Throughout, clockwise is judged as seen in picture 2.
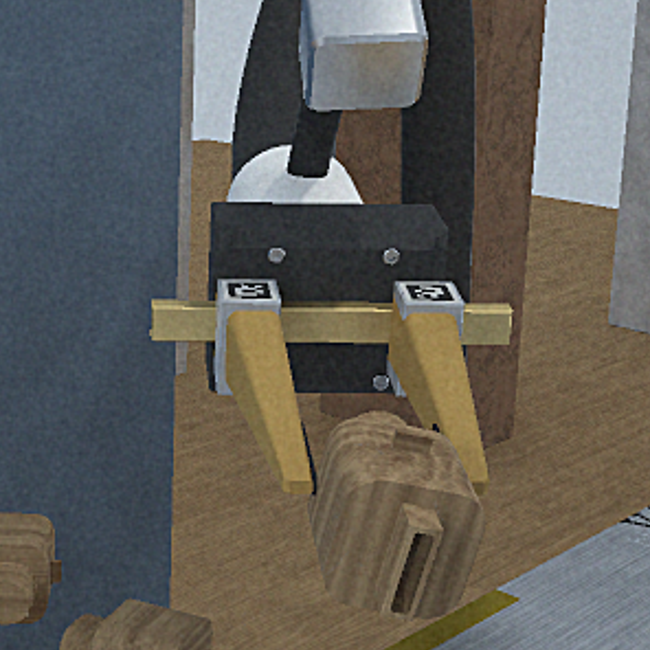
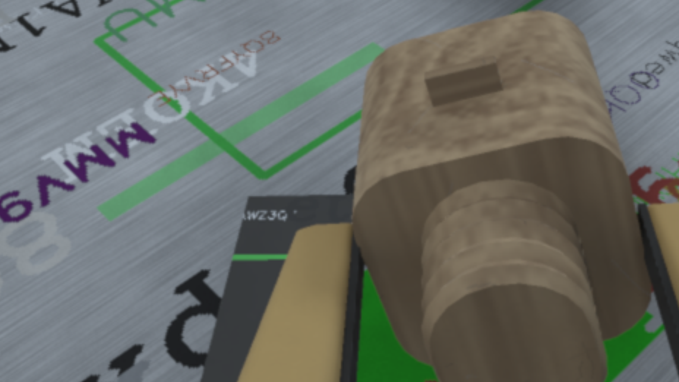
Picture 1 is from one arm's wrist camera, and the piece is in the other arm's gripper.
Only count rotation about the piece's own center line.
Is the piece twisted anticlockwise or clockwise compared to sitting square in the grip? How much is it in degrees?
anticlockwise, 12 deg
